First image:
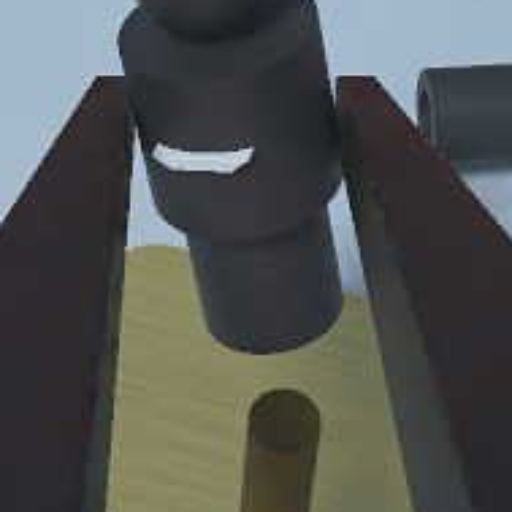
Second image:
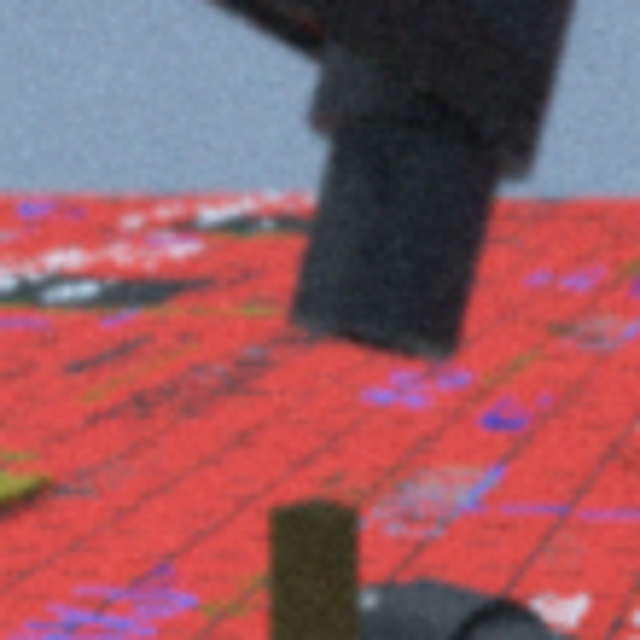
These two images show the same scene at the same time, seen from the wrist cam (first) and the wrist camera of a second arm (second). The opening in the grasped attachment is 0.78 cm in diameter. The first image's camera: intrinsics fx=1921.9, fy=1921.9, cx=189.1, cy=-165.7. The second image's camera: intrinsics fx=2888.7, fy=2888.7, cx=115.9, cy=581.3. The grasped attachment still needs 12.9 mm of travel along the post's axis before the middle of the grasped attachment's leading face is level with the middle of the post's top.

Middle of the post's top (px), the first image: (284, 421)
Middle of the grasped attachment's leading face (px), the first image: (273, 307)
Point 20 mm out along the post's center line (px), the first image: (297, 307)
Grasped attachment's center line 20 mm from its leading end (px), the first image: (240, 140)
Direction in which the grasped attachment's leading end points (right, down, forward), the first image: [0.18, 0.88, 0.43]
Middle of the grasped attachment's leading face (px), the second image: (370, 340)
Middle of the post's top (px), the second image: (314, 508)
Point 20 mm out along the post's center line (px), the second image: (315, 253)
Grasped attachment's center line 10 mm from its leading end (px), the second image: (401, 217)
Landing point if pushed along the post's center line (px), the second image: (369, 503)
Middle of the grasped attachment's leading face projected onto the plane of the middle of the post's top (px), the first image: (266, 379)
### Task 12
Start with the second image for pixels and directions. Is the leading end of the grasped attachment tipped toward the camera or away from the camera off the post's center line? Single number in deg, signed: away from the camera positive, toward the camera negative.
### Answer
-14.8
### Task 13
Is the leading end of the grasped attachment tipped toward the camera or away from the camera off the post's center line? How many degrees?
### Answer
Toward, 14.8°
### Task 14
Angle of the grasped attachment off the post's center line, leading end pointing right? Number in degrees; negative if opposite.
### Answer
-13.9
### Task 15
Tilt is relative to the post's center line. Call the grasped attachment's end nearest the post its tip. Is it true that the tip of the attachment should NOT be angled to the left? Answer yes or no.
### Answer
yes
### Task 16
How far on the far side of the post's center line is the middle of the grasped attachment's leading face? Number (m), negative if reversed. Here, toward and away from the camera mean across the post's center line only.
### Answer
0.0025
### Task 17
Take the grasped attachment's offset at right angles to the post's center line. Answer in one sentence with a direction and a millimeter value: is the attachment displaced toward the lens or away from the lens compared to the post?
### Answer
It is displaced 2.5 mm away from the lens.
